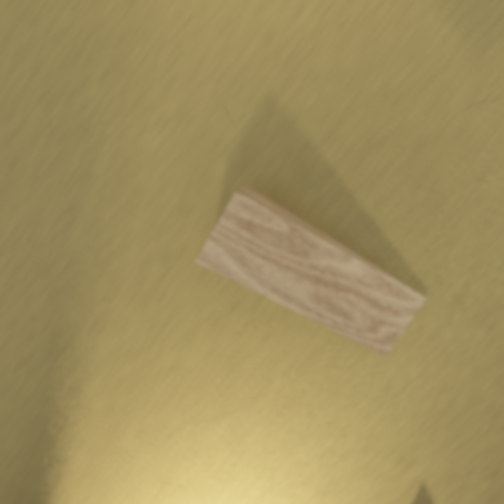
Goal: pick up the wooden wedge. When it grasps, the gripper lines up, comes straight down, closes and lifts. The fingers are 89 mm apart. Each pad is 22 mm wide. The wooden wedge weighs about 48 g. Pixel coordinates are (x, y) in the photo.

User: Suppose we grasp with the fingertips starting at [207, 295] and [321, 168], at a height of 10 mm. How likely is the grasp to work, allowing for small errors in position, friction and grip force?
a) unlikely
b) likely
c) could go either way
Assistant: b
